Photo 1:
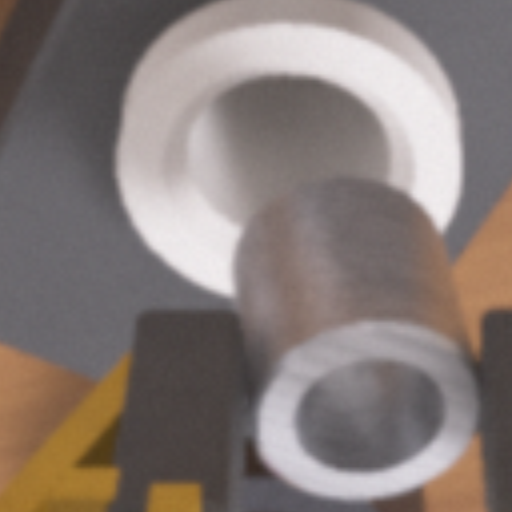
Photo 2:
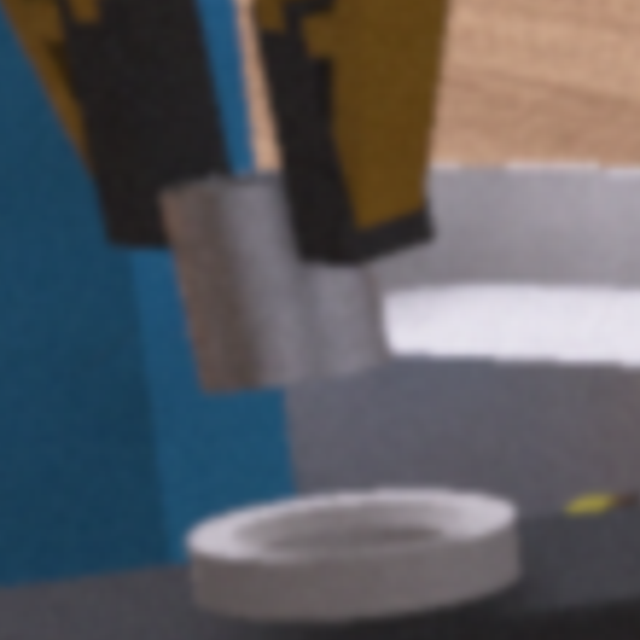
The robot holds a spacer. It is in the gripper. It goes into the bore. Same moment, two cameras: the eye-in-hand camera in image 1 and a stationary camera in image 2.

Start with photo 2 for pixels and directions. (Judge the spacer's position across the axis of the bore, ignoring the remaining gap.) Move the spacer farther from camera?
No
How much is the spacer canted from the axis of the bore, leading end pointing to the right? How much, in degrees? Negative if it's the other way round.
5
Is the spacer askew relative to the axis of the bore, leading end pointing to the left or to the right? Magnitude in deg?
5 degrees right
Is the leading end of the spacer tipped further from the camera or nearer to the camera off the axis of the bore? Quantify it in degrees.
5 degrees nearer
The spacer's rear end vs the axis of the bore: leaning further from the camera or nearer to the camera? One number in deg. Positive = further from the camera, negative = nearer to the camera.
5
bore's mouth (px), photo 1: [289, 172]
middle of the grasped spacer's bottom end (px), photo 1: [338, 266]
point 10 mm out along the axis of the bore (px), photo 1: [286, 245]
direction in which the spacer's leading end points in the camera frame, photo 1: [-0.15, -0.66, 0.74]
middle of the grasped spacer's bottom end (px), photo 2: [298, 375]
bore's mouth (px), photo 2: [352, 525]
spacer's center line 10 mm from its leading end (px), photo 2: [275, 263]
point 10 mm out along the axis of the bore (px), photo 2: [339, 415]
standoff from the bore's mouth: 13.4 mm
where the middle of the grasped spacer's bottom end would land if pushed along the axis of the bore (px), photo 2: [316, 522]
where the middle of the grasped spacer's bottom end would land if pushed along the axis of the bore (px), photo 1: [338, 167]
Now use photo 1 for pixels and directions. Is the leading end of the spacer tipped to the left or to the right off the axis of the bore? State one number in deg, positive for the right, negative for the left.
-7
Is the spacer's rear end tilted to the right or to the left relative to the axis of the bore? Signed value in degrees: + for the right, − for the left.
7
